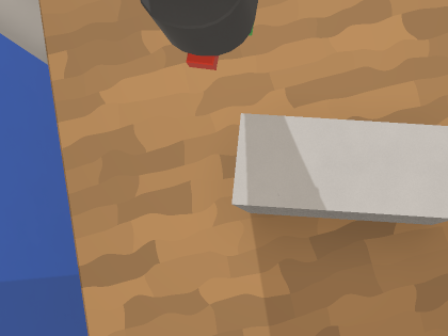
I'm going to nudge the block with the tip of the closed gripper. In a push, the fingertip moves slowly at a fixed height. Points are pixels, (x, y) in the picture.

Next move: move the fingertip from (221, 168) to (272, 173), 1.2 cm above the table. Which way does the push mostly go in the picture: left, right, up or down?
right

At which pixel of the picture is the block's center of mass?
(344, 173)

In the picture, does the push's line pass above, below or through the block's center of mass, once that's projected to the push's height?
Through it

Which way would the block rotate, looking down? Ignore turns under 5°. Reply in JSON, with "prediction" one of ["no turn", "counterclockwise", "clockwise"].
{"prediction": "no turn"}
